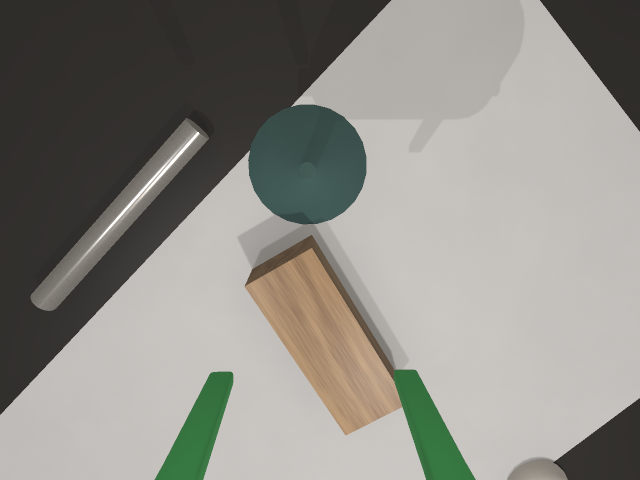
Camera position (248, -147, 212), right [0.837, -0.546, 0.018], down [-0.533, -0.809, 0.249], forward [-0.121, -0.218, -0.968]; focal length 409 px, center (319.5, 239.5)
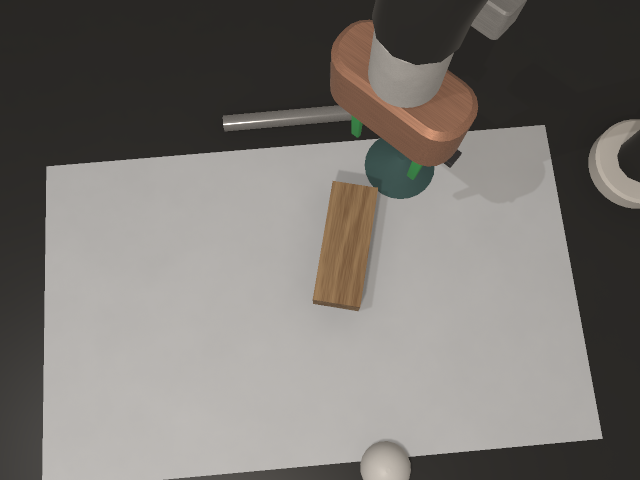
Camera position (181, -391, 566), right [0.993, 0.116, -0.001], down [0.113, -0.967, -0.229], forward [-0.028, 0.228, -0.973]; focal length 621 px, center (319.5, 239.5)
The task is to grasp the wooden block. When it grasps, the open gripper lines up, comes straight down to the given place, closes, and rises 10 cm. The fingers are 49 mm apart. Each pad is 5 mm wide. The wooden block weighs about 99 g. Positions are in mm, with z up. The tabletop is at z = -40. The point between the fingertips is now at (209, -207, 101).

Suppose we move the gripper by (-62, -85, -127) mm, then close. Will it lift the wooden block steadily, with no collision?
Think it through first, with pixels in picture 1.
Open fingertips: (268, 407) and (341, 406)
Their height above the table: 14 mm
Way in: a finger hits the wooden block at (350, 420).
Answer: No.

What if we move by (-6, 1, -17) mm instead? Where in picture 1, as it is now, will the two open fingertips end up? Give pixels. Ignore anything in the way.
(227, 355) and (368, 354)
